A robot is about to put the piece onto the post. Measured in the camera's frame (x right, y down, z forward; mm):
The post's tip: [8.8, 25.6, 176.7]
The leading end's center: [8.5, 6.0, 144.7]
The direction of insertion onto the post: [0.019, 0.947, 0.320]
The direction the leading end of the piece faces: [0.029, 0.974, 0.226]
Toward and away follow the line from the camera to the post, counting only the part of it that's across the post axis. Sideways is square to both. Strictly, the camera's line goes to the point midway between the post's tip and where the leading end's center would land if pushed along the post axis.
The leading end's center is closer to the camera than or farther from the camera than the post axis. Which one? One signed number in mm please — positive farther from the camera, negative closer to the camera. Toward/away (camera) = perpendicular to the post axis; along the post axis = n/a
-24.1
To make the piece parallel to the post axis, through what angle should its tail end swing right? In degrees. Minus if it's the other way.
1
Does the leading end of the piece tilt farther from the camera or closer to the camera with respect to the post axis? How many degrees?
6° closer
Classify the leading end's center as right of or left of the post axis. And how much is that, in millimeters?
1.4 mm right
